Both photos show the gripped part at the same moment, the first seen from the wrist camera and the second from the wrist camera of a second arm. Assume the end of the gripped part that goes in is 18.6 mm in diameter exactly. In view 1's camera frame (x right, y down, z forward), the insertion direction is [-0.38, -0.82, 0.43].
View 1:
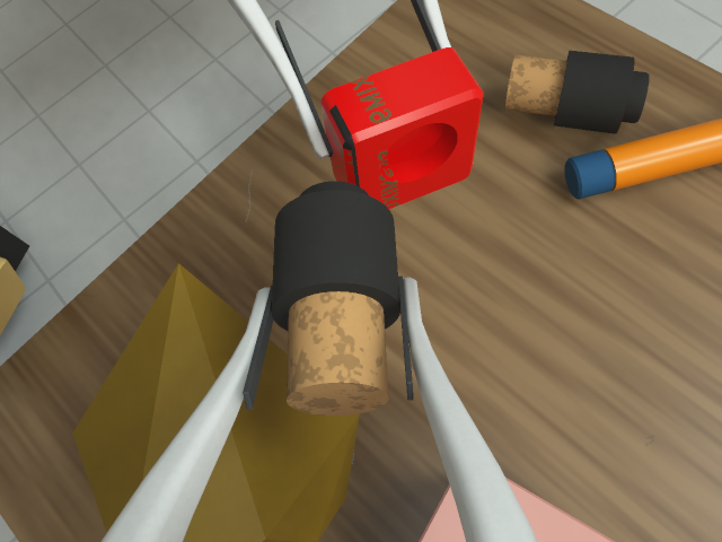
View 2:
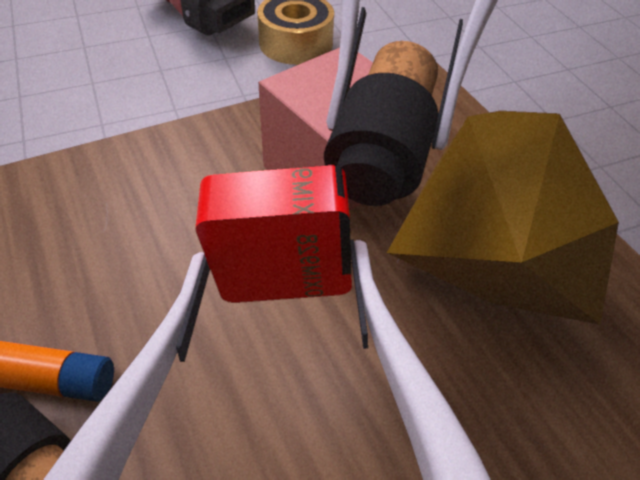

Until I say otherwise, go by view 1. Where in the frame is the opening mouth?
[419, 154]

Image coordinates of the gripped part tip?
[334, 203]

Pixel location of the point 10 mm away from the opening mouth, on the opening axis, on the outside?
[436, 184]

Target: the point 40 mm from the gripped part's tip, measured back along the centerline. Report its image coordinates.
[337, 358]

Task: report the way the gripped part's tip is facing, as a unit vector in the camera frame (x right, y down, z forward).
[-0.03, -0.87, 0.50]

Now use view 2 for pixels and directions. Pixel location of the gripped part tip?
[365, 185]

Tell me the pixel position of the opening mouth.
[275, 206]

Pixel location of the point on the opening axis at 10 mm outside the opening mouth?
[275, 179]

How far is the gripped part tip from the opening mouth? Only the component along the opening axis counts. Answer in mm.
4.7 mm

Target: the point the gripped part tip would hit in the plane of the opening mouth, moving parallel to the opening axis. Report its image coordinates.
[367, 198]

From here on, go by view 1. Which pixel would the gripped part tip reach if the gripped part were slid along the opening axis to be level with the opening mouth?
[327, 189]

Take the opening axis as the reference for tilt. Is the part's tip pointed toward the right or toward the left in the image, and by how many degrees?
Toward the right, 19°

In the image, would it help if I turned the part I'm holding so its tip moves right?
No

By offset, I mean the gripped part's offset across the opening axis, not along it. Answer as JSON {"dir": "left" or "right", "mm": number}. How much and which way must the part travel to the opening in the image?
{"dir": "right", "mm": 24.0}

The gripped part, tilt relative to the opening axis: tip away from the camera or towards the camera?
Away

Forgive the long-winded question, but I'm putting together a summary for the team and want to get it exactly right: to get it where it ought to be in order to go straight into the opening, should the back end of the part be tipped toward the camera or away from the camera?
Away

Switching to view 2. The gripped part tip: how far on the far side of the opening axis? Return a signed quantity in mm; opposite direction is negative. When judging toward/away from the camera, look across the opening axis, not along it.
-0.6

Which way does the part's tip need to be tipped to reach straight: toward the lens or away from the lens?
Toward the lens, by 4°.

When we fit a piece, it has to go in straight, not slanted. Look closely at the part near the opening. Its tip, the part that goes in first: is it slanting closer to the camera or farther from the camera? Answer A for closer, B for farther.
B
